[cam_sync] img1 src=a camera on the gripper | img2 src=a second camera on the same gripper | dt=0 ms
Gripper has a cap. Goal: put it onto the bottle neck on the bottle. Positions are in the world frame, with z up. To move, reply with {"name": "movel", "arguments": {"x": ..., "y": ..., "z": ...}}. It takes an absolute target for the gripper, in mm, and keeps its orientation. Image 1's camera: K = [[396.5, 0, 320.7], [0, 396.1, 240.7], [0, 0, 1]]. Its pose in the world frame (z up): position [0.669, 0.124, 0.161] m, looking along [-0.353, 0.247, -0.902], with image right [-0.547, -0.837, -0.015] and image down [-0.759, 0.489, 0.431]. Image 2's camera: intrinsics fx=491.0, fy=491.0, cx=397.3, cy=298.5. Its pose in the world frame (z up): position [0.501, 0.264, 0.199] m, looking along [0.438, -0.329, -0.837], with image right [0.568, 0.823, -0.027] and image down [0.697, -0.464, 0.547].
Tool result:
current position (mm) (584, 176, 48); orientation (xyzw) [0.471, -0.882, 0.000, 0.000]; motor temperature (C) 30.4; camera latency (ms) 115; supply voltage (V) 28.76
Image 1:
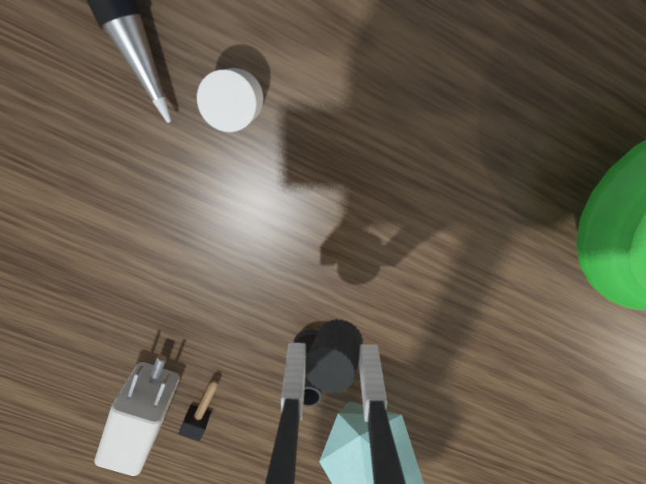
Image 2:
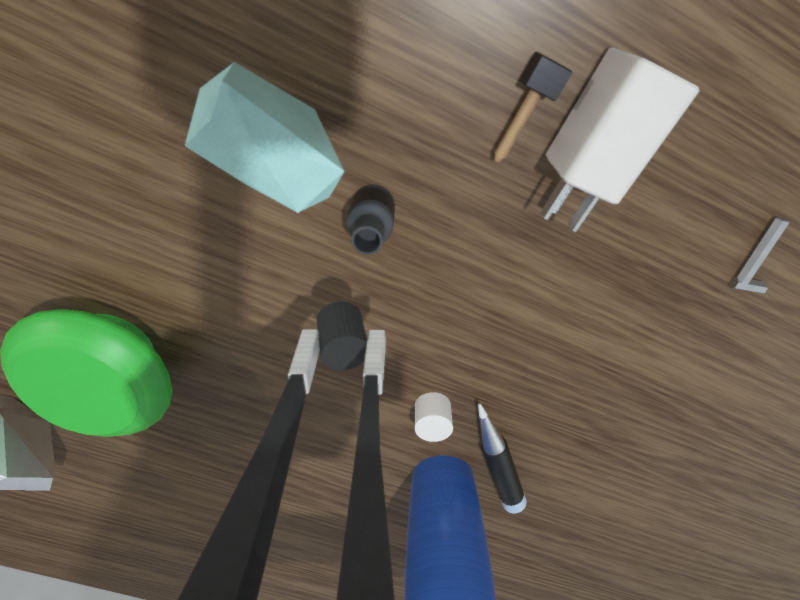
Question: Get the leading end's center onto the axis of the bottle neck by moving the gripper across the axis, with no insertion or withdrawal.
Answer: {"name": "movel", "arguments": {"x": 563, "y": 205, "z": 48}}
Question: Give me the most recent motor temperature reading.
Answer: 30.4 C
